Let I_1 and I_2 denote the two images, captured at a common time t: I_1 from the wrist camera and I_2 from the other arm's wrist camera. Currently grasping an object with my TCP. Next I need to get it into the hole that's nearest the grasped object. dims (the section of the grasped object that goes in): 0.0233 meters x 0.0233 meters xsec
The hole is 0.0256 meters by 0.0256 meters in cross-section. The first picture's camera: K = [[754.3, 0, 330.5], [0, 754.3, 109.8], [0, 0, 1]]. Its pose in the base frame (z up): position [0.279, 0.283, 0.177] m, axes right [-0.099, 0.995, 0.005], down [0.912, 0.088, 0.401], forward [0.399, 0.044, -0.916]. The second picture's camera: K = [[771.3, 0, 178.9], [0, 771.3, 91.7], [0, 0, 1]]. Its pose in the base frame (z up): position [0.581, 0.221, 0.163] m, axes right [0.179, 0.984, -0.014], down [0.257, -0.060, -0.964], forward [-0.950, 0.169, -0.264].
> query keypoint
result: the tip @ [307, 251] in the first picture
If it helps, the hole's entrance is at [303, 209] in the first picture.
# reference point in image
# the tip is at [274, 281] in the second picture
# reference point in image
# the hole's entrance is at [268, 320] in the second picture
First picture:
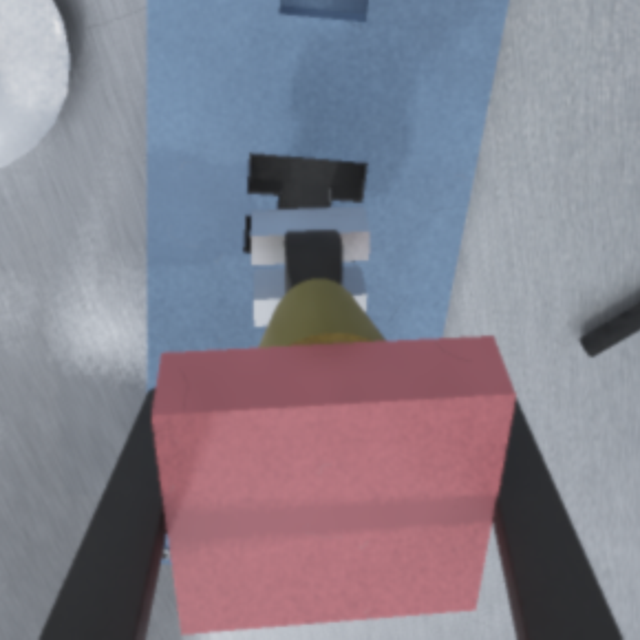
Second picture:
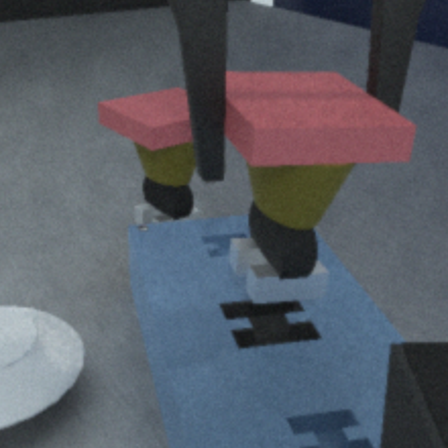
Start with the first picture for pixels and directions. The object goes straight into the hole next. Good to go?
No. Tilt the object's back end 5° to the left and 4° toward the viewer, pivoting on its tip. Turn it 5° clockwise, as seen from its back end. Move the object 1 mm to the left and 2 mm toward the viewer. Then guide it straight in.

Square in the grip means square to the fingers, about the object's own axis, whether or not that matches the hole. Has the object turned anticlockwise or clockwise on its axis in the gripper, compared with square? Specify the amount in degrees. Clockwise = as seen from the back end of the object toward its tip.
Clockwise, 1°
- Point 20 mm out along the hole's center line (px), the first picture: [301, 259]
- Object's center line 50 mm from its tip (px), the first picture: [327, 455]
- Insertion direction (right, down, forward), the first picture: [-0.01, -0.40, 0.92]
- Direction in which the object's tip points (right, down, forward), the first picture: [-0.09, -0.47, 0.88]
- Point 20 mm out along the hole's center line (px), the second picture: [269, 263]
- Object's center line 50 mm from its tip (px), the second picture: [295, 133]
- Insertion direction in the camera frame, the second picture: [0.01, 0.96, 0.26]
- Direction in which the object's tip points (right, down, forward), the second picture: [-0.09, 0.95, 0.31]
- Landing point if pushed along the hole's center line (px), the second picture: [274, 322]
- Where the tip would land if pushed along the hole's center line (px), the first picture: [309, 215]
